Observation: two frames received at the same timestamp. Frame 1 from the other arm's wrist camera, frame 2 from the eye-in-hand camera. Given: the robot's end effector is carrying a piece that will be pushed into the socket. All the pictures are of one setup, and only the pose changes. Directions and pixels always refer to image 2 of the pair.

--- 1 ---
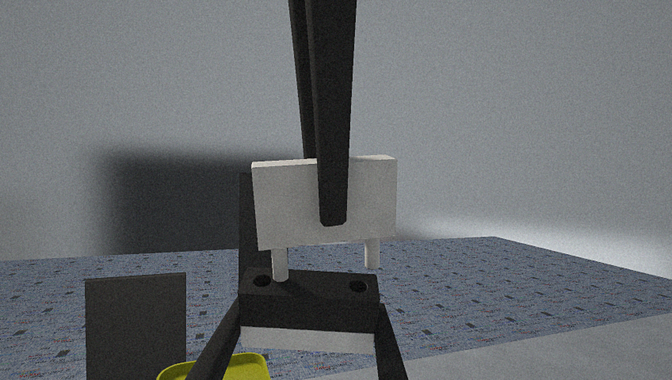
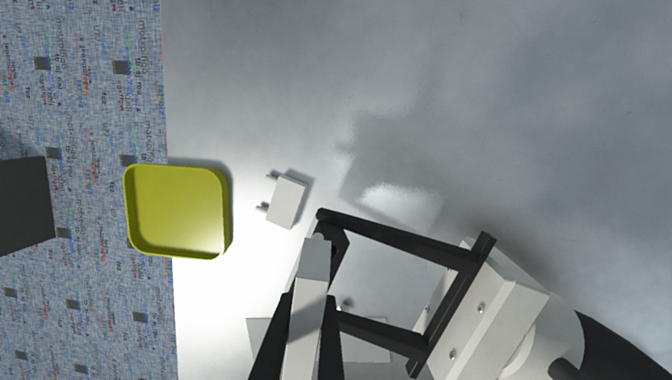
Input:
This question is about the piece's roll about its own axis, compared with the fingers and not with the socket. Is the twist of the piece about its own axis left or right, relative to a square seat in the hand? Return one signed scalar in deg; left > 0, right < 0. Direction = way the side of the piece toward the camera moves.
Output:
-5

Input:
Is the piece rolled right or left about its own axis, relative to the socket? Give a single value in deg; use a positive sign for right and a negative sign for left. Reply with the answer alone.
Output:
-14

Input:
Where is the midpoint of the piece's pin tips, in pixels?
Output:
(312,270)

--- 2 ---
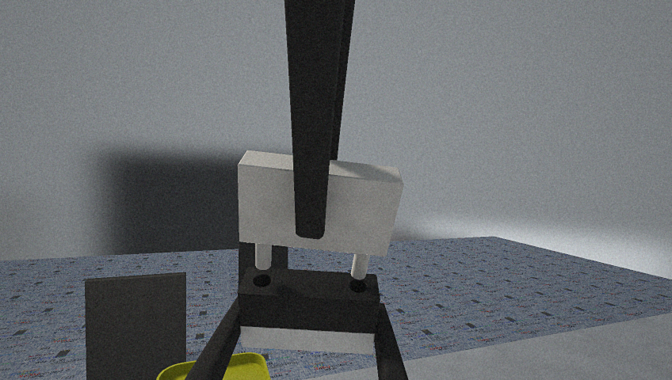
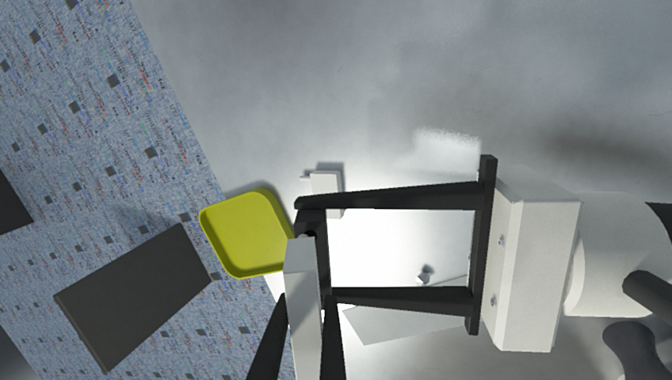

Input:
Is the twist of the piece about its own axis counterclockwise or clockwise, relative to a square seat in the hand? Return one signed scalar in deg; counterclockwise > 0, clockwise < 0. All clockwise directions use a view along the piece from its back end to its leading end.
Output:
8

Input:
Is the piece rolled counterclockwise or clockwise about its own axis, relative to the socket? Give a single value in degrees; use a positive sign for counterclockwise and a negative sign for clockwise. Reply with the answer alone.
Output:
1

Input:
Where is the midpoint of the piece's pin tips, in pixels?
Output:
(306,273)

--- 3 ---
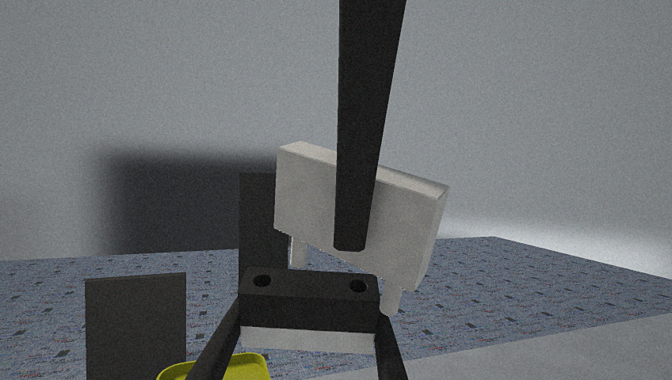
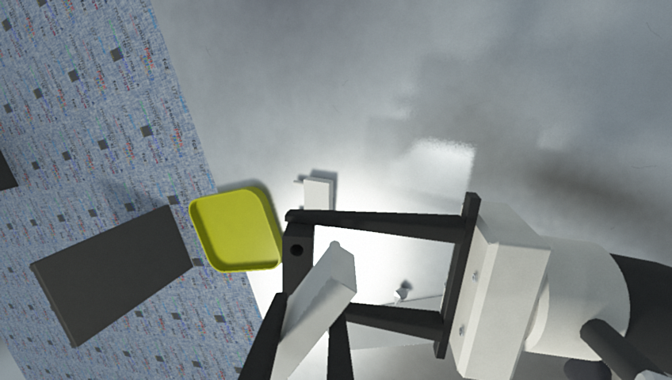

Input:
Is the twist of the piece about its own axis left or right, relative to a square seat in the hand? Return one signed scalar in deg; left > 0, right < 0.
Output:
-31

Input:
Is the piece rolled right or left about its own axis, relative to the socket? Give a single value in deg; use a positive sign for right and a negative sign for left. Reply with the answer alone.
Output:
31

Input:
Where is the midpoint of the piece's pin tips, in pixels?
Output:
(313,272)

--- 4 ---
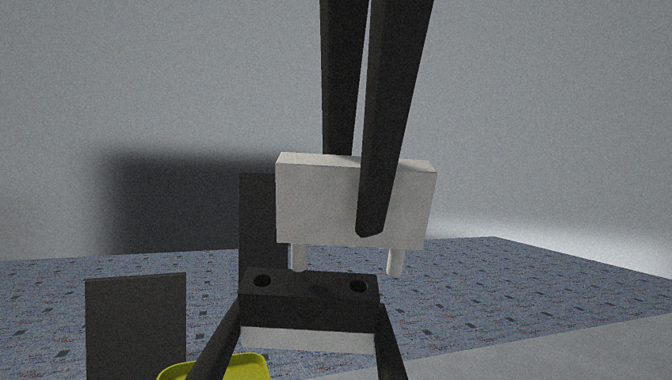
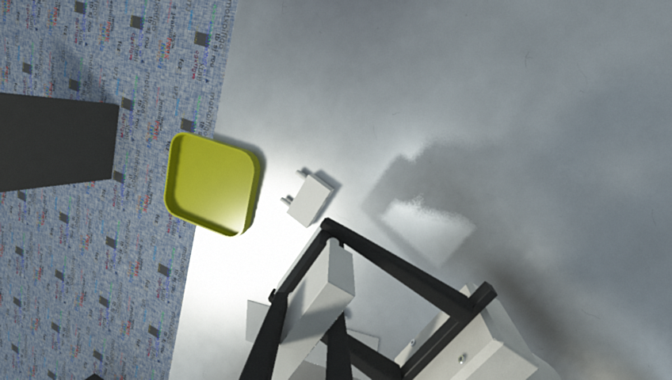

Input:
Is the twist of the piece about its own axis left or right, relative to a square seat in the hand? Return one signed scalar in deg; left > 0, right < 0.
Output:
-29

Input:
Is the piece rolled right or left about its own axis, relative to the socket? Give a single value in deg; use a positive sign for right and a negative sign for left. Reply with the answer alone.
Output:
-1

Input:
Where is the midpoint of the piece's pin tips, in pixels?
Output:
(312,270)

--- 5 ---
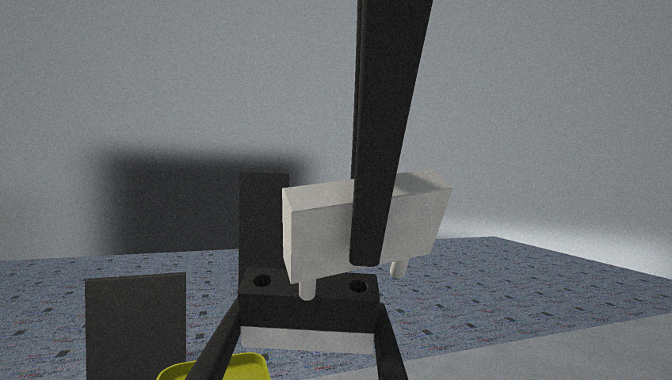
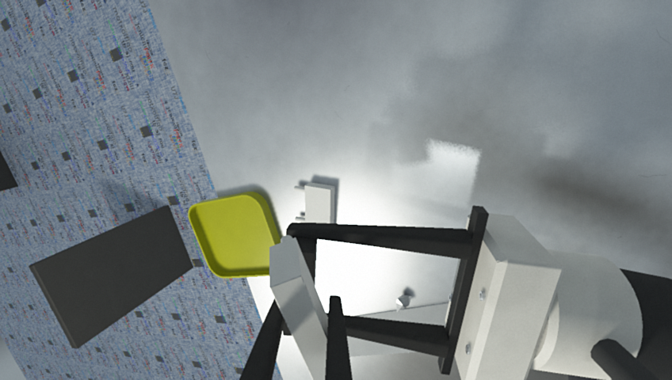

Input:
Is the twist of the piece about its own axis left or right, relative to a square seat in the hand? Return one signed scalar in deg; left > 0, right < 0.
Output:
21

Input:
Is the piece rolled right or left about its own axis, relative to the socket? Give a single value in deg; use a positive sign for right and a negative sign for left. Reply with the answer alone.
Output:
-21

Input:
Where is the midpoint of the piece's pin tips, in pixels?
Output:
(299,270)
